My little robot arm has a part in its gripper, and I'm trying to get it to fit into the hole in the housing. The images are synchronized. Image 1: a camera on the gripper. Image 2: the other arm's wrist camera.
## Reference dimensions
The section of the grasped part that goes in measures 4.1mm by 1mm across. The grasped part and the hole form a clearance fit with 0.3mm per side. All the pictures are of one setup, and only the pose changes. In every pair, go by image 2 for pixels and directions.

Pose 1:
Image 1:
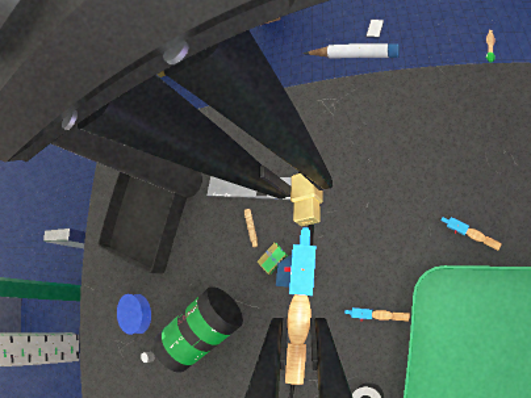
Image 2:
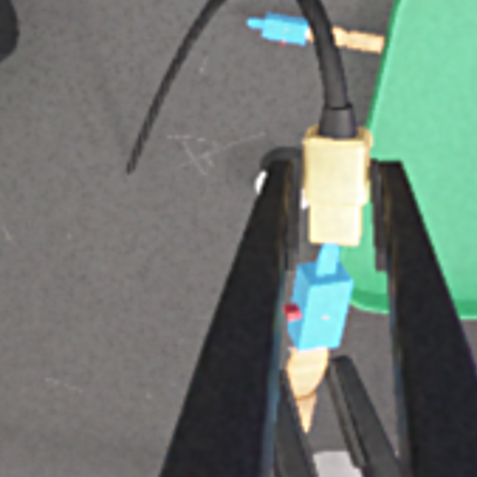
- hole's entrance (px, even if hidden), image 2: (335, 235)

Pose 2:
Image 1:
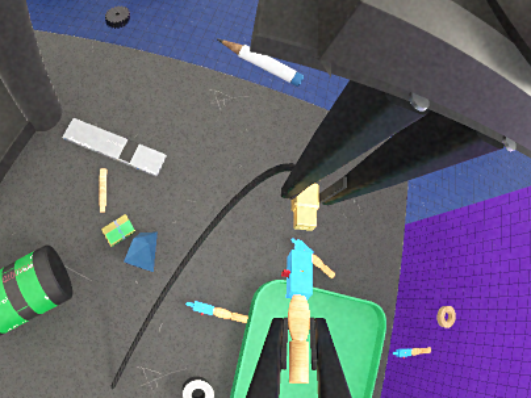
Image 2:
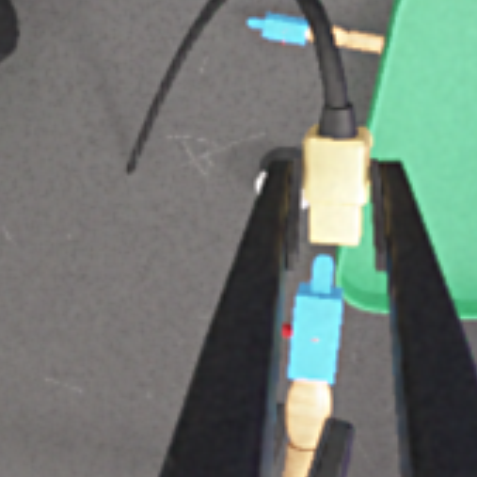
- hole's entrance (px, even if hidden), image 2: (335, 235)

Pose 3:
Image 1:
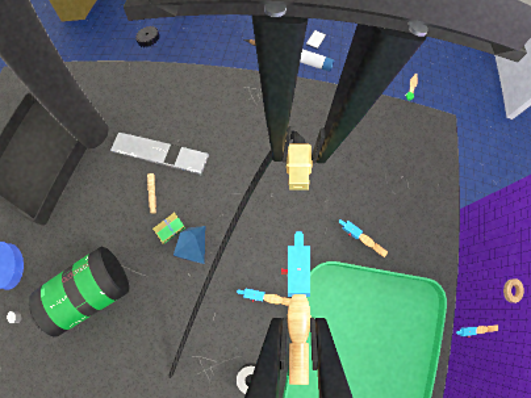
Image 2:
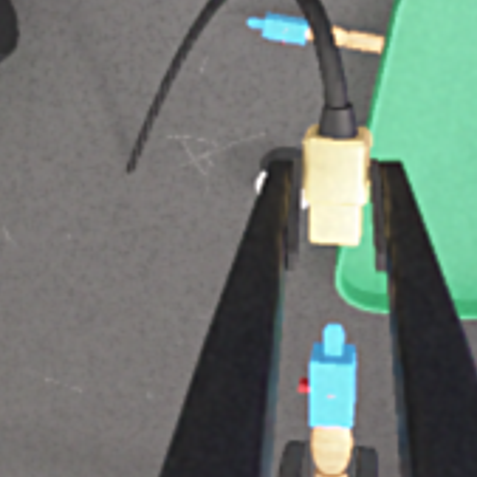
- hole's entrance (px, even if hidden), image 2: (335, 235)
